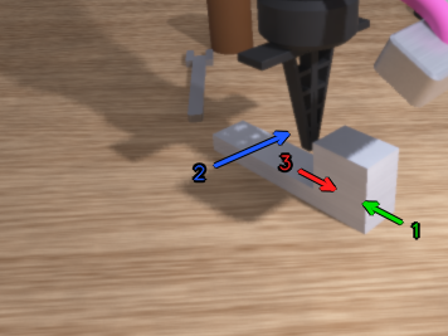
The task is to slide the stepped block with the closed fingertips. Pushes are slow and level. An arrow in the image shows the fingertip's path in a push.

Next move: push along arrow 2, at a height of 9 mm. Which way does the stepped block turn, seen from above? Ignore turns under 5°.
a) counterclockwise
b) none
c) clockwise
c
